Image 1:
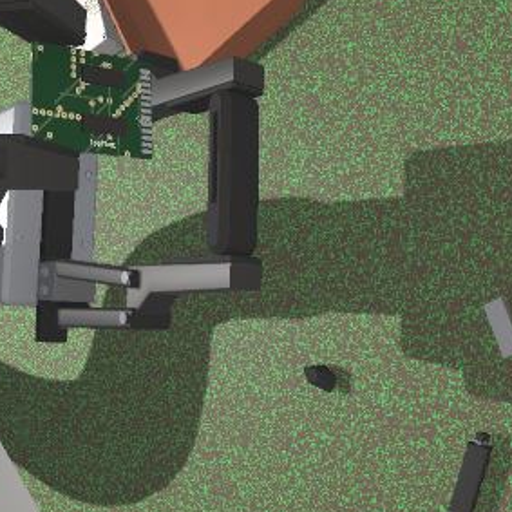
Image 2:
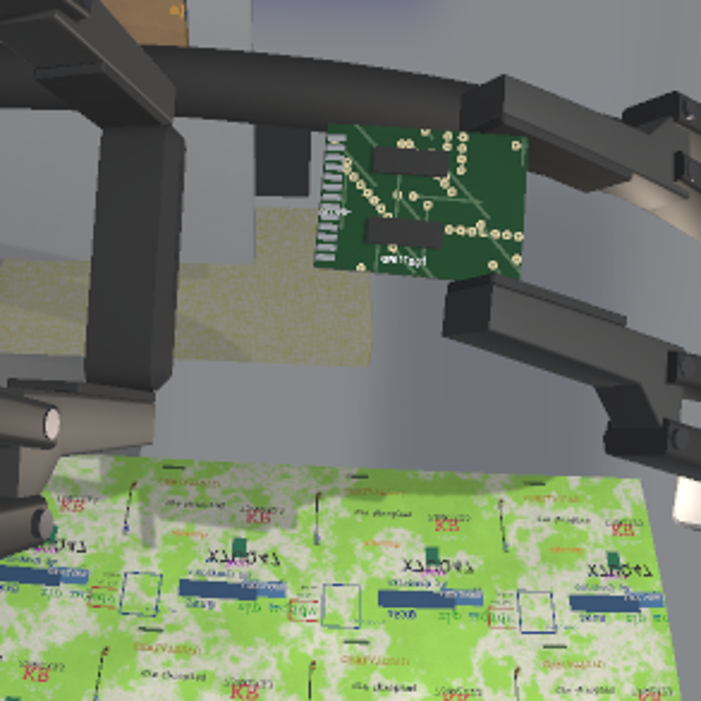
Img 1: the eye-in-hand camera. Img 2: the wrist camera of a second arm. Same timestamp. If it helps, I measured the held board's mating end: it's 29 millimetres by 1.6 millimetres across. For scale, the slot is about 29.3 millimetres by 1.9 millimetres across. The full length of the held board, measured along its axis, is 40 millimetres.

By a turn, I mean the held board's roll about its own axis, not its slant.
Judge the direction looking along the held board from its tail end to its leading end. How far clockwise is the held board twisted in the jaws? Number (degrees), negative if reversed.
-6

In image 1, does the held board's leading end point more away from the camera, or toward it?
away

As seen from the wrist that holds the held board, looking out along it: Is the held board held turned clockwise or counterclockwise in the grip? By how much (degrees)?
6 deg counterclockwise
